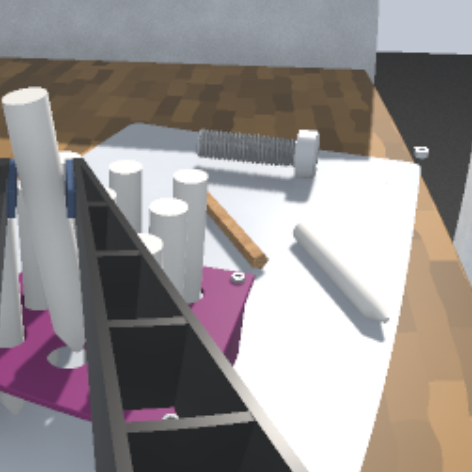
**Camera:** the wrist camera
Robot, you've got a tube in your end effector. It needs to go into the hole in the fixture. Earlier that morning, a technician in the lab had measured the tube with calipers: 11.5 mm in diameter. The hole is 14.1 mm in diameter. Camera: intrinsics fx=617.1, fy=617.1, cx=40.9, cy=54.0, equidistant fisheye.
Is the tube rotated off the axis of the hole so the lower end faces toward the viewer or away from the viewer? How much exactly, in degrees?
Away, 3°
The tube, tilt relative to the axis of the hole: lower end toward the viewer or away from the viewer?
Away
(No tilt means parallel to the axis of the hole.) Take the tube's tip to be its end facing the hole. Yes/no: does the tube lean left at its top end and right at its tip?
yes
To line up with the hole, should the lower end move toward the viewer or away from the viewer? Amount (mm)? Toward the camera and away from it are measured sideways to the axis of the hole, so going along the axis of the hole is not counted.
Away, 2 mm
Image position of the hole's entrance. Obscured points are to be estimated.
(68, 354)
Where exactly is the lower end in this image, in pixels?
(77, 349)
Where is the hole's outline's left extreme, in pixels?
(46, 354)
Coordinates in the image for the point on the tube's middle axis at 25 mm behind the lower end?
(64, 287)
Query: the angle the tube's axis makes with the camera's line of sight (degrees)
47°
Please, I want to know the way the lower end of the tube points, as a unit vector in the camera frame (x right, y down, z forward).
[0.18, 0.95, 0.26]
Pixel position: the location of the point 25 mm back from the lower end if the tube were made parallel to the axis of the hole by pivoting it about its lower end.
(75, 284)
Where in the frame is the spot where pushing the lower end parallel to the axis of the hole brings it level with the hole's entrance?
(78, 358)
